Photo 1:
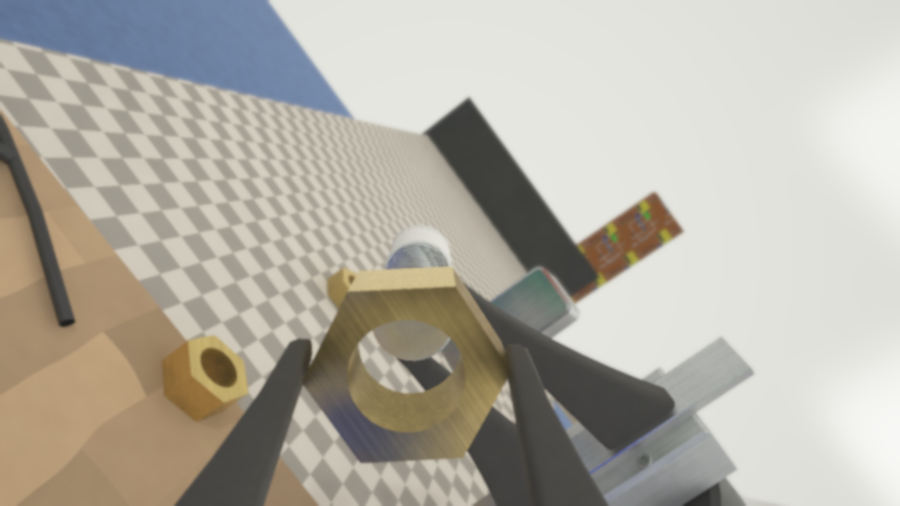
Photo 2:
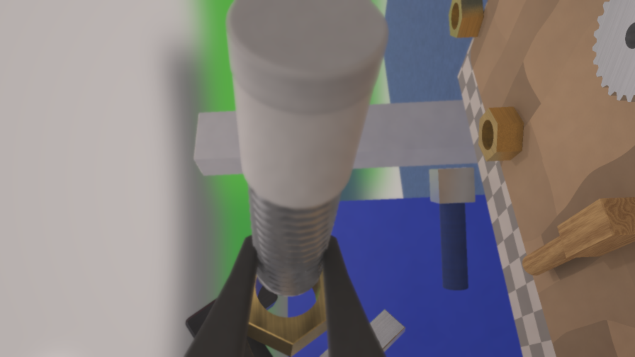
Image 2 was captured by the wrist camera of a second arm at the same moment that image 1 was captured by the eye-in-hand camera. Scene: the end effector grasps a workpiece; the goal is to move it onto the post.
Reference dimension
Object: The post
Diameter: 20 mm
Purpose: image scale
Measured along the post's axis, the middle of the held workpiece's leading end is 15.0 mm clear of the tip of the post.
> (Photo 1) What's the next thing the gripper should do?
It's lined up and straight, so guide it straight on.
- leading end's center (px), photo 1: (410, 345)
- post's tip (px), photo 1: (412, 321)
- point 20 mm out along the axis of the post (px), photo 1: (409, 352)
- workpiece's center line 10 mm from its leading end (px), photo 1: (408, 362)
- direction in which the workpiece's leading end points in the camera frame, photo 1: [-0.03, -0.18, 0.98]
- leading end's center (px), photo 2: (288, 284)
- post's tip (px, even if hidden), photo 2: (288, 265)
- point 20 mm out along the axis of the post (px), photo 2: (287, 289)
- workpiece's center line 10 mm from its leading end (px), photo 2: (287, 295)
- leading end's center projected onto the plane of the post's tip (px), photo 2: (289, 265)
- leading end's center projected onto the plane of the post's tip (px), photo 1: (412, 323)

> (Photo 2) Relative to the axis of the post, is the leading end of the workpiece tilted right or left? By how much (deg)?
0°
